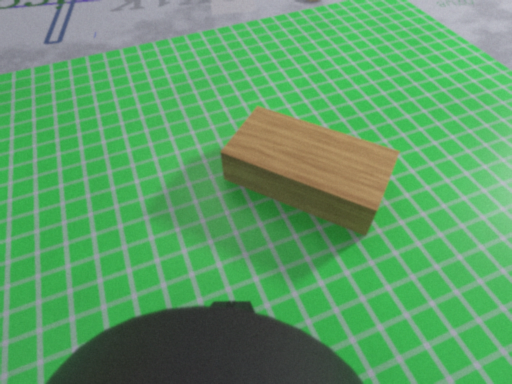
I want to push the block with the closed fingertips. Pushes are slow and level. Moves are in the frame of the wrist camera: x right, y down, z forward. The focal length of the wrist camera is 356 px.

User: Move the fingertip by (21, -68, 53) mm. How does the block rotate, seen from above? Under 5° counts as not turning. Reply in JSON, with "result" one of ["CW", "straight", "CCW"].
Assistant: {"result": "CW"}

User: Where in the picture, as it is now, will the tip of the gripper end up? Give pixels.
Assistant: (281, 134)

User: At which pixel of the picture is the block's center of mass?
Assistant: (307, 166)

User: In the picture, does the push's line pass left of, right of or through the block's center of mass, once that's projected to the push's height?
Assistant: Left of it
